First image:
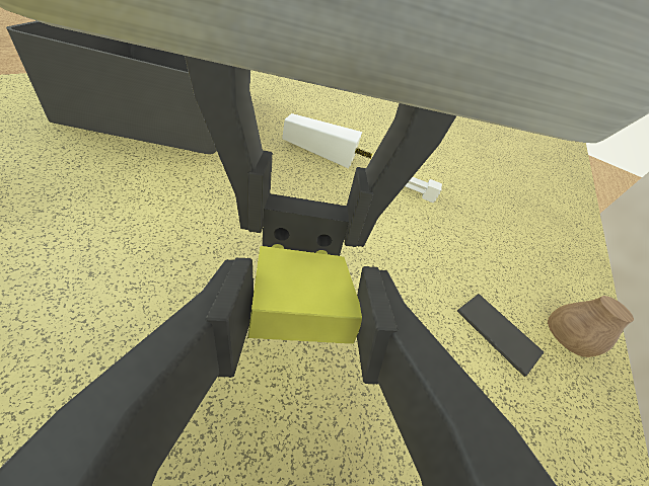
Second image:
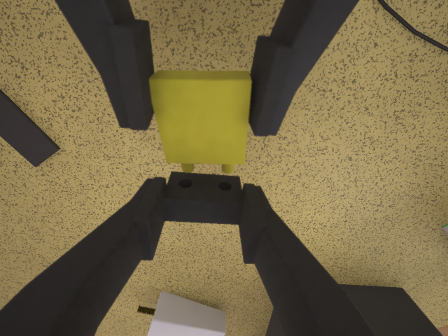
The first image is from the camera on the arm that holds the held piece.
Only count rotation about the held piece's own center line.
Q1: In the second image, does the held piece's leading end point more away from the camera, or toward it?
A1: away

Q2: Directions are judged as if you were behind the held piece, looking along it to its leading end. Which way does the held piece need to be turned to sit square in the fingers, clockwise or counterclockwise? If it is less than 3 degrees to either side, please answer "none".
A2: counterclockwise
